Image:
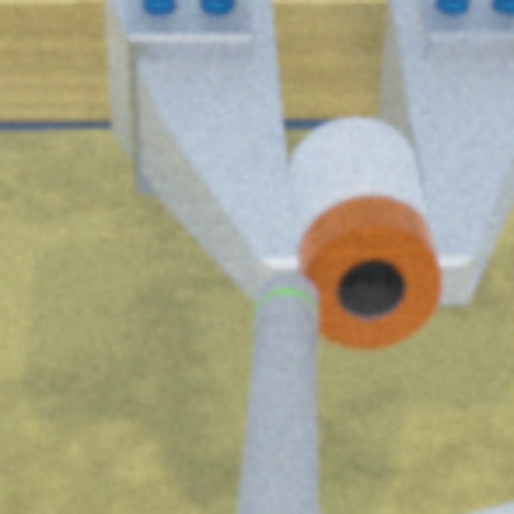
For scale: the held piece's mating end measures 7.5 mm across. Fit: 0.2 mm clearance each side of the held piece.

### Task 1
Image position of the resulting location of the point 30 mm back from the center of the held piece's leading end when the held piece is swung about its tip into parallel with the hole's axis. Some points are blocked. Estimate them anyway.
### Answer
(306, 462)

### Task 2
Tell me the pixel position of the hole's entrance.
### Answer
(371, 289)

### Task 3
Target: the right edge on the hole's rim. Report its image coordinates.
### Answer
(403, 284)

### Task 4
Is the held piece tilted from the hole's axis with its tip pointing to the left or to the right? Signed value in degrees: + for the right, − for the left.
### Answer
5

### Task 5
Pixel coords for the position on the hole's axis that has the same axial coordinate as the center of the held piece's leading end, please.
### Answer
(373, 299)

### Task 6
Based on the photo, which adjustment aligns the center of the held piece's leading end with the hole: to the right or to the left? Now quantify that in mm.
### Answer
Right, 10.1 mm

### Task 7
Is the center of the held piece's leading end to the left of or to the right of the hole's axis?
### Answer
Left

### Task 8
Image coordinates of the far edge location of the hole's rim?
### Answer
(374, 316)

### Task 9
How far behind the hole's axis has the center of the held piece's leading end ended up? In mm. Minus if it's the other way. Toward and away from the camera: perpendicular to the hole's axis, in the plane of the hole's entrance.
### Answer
-2.3

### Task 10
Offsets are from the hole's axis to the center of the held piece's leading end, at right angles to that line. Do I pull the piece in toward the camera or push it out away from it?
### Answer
Push it out away from the camera, 2.3 mm.

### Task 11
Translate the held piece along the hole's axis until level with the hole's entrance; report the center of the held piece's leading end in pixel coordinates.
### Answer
(285, 288)

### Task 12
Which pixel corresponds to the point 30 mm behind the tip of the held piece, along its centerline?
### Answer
(280, 462)

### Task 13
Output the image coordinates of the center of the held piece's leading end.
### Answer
(287, 298)
